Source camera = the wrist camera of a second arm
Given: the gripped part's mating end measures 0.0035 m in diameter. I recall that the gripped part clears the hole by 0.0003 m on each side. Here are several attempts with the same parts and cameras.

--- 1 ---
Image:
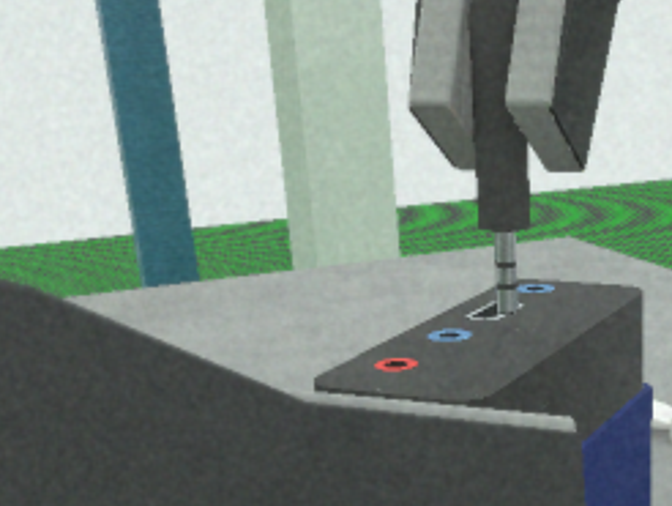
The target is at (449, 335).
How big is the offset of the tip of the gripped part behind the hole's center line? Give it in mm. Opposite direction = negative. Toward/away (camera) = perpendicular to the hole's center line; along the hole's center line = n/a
-23.4
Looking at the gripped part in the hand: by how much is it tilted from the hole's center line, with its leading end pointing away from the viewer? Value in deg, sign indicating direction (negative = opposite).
0
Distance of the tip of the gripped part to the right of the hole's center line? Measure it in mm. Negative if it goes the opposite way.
10.4
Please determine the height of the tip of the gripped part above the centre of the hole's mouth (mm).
9.4

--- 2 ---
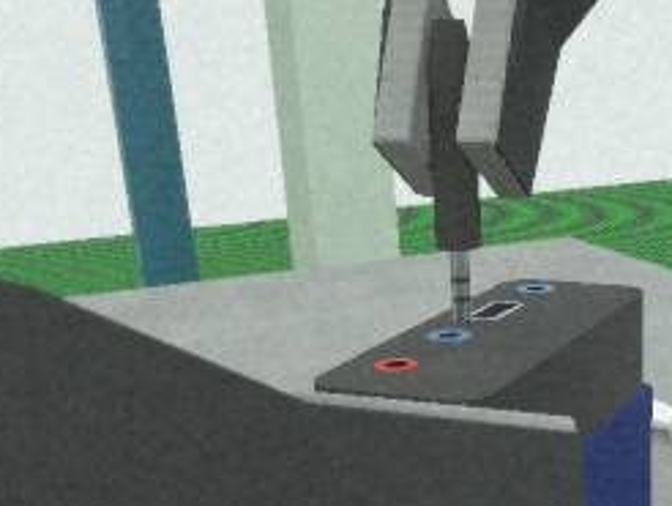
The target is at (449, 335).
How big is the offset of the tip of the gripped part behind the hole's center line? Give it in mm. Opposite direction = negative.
2.5
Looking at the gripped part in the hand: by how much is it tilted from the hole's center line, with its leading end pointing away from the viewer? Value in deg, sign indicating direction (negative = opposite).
-1
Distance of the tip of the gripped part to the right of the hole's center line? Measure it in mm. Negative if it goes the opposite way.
2.6
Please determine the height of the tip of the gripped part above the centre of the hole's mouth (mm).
1.7
